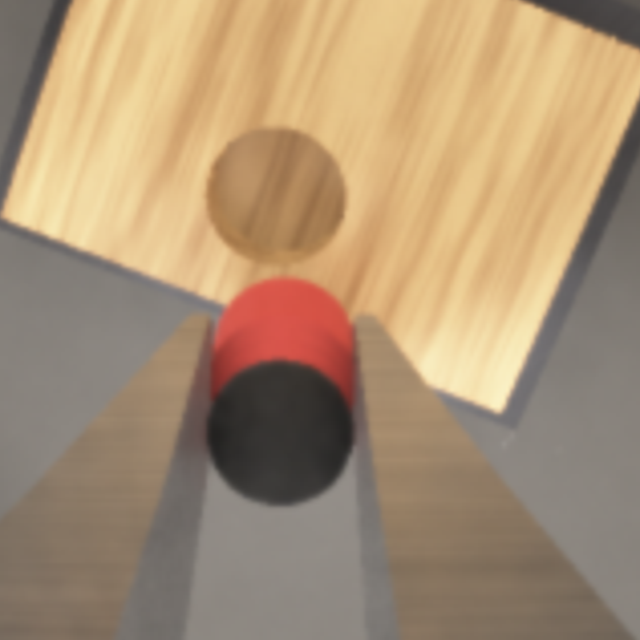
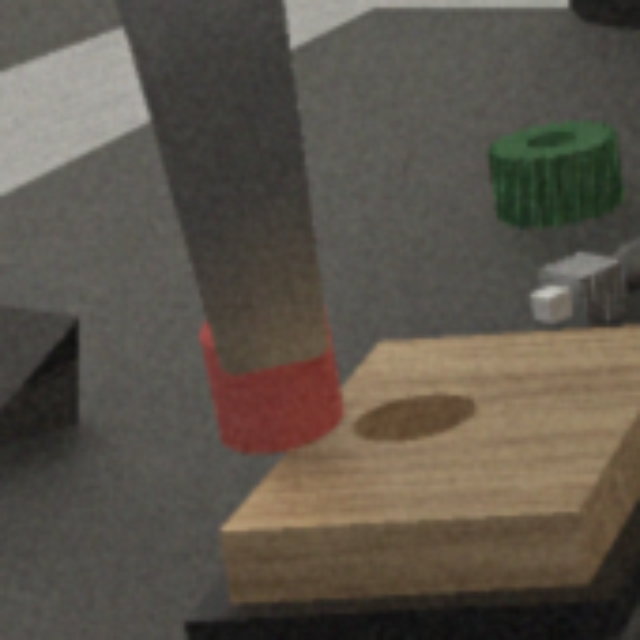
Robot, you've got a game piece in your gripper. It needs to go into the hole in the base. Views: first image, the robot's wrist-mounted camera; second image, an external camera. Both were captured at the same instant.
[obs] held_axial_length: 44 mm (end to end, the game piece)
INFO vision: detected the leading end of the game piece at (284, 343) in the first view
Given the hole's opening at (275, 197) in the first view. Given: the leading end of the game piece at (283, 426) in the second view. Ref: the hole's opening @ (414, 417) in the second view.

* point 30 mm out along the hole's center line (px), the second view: (389, 248)
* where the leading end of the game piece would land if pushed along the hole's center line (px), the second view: (286, 445)

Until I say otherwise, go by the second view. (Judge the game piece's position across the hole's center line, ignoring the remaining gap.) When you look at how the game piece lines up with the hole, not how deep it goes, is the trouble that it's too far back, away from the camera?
No

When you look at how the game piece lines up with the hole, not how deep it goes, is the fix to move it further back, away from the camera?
Yes

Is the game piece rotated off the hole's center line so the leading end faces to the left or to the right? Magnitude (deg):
2.0 degrees right
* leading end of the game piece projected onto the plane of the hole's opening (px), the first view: (287, 336)
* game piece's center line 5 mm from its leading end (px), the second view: (278, 398)
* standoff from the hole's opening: 3 mm
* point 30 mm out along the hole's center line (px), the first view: (249, 240)

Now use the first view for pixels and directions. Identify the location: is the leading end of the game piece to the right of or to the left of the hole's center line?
right

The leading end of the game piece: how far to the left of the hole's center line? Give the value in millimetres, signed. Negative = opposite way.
-2
